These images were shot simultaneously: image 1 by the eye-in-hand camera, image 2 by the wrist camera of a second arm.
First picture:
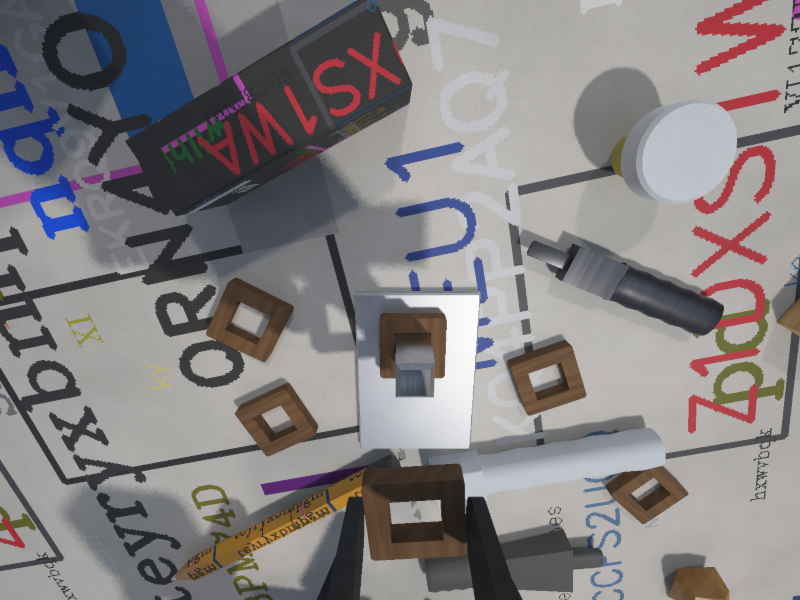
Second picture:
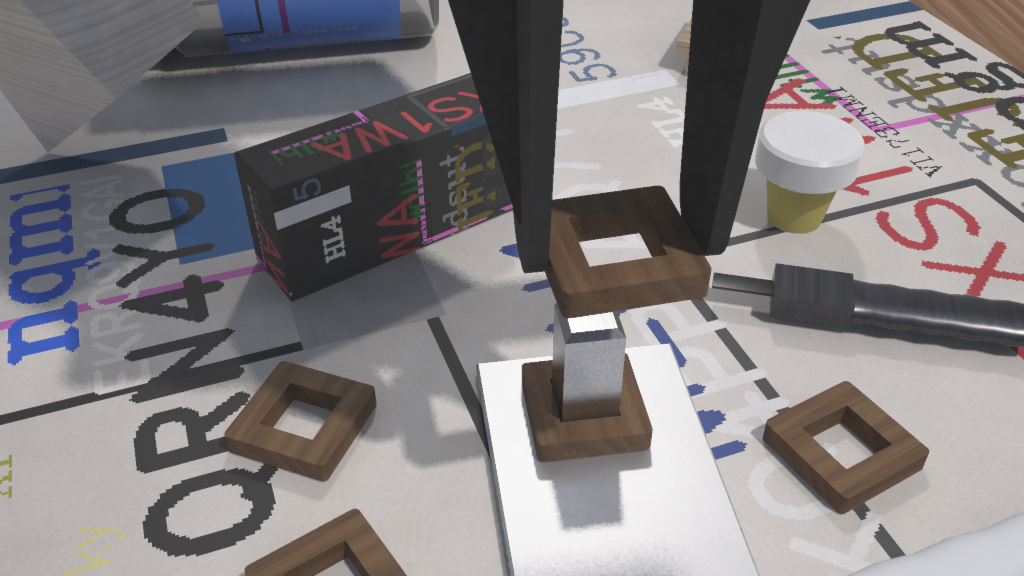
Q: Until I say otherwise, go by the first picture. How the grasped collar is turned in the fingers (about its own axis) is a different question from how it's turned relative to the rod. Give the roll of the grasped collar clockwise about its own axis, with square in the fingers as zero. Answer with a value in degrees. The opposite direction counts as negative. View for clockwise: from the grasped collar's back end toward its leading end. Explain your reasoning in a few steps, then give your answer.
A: Across its leading end, its midline runs from (367, 506) to (462, 500)
Square in the fingers, that would run from (367, 503) to (462, 503)
So it's rolled about 4° anticlockwise
Answer: -4
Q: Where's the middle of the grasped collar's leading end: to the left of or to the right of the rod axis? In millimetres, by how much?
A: 1.9 mm left
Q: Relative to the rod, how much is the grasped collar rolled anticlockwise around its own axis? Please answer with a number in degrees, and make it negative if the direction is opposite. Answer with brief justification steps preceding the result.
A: Across its leading end, its midline runs from (367, 506) to (462, 500)
Matched to the rod, that would run from (367, 503) to (462, 503)
So it's rolled about 4° anticlockwise
Answer: 4
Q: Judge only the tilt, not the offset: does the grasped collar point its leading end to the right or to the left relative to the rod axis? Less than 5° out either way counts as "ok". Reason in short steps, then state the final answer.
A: Leading end at (415, 503)
10 mm back along its center line: (416, 541)
If it were straight, that would be at (416, 541)
The difference has a component of 0.0 px to the left
At about 4.63 px/mm, that's 0.0 / 4.63 = 0.0 mm
Its back end leans asin(0.0 / 10) = 0° that way
Answer: ok
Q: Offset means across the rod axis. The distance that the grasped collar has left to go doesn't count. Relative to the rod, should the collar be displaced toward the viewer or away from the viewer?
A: Toward the viewer
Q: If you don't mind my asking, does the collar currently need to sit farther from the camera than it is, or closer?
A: closer
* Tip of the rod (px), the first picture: (415, 383)
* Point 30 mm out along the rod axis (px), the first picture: (420, 455)
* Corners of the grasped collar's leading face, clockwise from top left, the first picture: (362, 468), (461, 462), (463, 535), (372, 541)
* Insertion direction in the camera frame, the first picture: [0.00, -0.31, 0.95]
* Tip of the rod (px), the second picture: (590, 314)
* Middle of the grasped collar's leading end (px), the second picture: (614, 261)
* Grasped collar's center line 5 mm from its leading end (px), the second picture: (616, 236)
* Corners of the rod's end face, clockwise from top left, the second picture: (563, 302), (607, 297), (617, 327), (571, 332)
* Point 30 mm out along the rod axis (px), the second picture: (598, 181)
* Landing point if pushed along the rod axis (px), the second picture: (605, 380)
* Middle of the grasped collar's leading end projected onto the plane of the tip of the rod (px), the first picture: (411, 432)
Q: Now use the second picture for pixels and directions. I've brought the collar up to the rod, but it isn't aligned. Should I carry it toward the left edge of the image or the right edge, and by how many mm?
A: The left edge, 3.6 mm
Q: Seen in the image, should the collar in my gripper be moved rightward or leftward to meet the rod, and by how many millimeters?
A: Leftward, 3.6 mm
